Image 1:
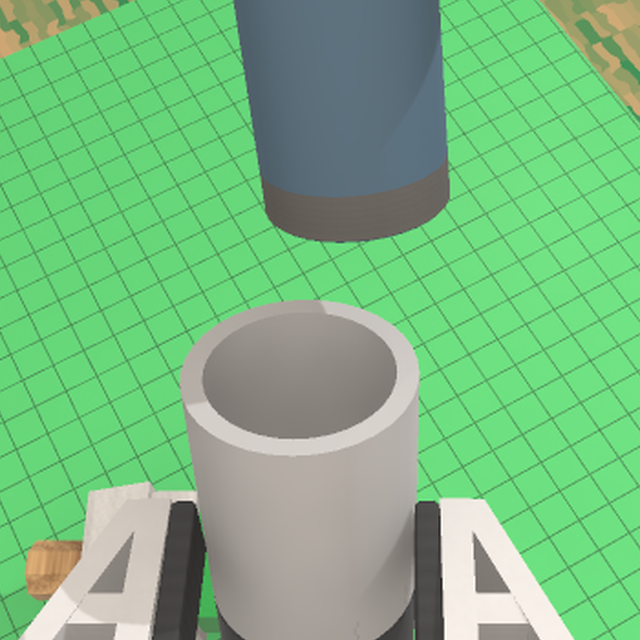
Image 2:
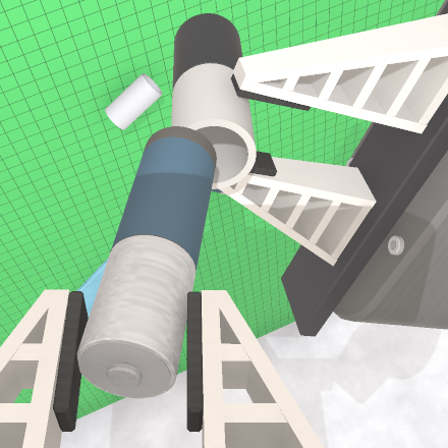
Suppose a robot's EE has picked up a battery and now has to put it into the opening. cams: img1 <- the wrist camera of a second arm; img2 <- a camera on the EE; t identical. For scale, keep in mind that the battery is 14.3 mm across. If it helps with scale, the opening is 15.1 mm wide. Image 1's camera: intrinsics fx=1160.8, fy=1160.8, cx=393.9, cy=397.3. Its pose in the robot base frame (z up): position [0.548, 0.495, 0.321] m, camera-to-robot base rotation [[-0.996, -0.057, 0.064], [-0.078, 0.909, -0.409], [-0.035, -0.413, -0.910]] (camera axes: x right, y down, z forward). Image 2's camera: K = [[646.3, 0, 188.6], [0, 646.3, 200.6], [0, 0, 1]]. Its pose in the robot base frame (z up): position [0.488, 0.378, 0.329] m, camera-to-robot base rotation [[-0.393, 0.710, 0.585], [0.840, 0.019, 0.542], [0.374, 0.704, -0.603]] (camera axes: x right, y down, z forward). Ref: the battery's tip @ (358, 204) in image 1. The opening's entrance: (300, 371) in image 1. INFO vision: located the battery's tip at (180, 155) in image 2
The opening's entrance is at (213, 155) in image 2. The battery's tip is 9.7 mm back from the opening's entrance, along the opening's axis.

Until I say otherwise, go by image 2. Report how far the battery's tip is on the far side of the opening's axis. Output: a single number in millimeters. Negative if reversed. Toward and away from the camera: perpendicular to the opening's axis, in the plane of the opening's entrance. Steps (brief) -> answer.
Image 2: tip at (180, 155), opening at (213, 155)
Image 1: tip at (358, 204), opening at (300, 371)
Let g be the gap along the axis, d the offset away from image 2's camera, and s the offset to the right in image 2
s ≈ -6.7 mm
In image 2 it looks -0.4 mm out along the axis: 0.58 g + 0.81 d + 0.03 s = -0.4
In image 1 it looks 12.6 mm out along the axis: 0.76 g - 0.15 d - 0.63 s = 12.6
Solving: g = 9.6 mm, d = -7.1 mm
Answer: -7.1
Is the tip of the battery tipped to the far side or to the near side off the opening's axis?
near side
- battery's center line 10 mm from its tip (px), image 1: (344, 77)
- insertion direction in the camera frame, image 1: [0.00, 0.74, 0.67]
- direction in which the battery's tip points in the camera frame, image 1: [0.08, 0.82, 0.56]
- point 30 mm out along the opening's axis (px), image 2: (218, 253)
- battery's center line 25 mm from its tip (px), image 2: (157, 245)
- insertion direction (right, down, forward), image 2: [0.00, -0.64, 0.77]
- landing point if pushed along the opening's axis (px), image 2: (181, 128)
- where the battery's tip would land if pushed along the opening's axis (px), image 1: (360, 303)
